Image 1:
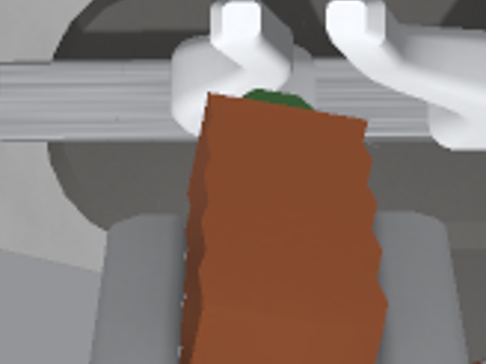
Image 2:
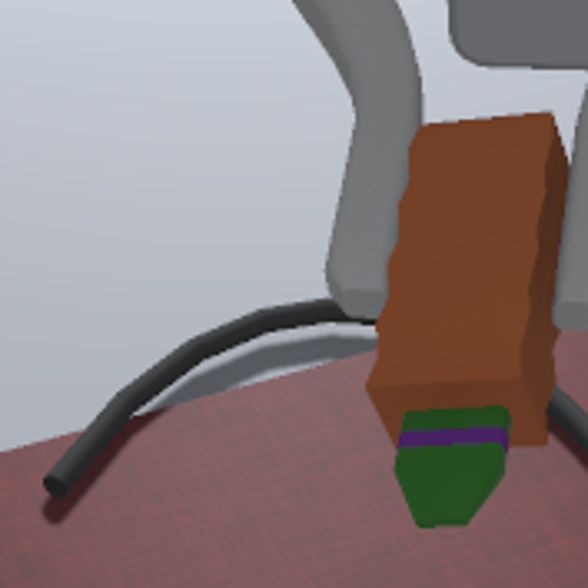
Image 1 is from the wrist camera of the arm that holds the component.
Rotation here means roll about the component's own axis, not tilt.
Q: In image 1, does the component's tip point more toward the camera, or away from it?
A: Away

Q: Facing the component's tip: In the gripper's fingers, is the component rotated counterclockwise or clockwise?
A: Counterclockwise

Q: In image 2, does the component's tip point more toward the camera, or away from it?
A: Toward

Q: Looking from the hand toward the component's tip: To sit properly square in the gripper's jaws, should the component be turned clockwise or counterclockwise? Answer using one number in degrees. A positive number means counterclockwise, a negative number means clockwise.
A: 11.9
